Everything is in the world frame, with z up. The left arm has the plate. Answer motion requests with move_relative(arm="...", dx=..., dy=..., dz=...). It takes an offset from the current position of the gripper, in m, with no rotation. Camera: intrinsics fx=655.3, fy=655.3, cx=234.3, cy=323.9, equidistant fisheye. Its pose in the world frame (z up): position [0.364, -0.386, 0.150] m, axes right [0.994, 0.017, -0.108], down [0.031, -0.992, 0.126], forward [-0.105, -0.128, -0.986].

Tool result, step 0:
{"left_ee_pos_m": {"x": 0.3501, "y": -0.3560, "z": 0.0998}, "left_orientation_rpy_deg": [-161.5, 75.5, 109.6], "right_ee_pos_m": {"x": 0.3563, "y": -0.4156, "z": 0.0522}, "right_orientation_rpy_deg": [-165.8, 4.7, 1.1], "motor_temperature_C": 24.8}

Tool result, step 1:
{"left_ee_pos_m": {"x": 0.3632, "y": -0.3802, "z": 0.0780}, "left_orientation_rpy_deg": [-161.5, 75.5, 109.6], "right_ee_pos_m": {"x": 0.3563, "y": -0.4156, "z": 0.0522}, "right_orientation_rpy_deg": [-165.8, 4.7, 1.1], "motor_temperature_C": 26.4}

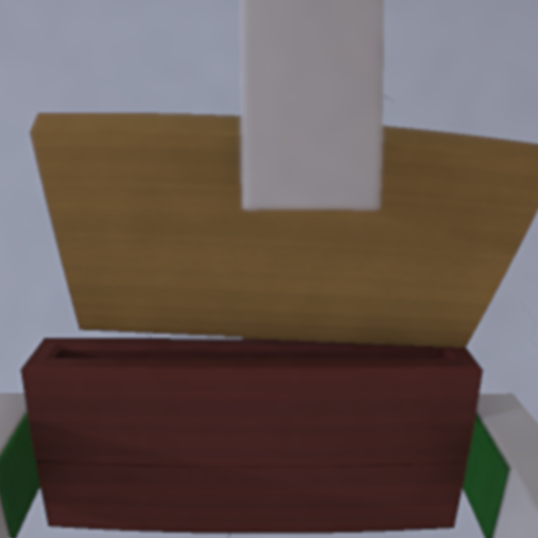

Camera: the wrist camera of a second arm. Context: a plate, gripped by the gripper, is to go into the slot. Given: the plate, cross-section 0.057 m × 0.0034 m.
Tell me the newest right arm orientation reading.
[-165.8, 4.7, 1.1]
